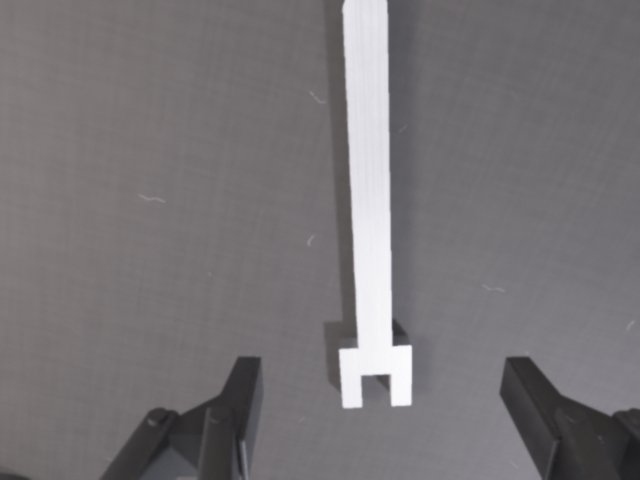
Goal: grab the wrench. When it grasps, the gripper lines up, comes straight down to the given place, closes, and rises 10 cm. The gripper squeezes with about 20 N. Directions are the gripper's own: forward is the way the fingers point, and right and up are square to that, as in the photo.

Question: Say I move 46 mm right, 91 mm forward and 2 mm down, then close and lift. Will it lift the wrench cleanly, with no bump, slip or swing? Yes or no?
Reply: No

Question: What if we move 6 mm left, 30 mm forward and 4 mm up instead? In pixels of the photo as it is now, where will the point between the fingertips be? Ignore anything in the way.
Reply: [356, 311]

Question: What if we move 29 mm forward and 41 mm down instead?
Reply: [368, 411]

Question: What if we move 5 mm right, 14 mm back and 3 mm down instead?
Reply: [404, 418]
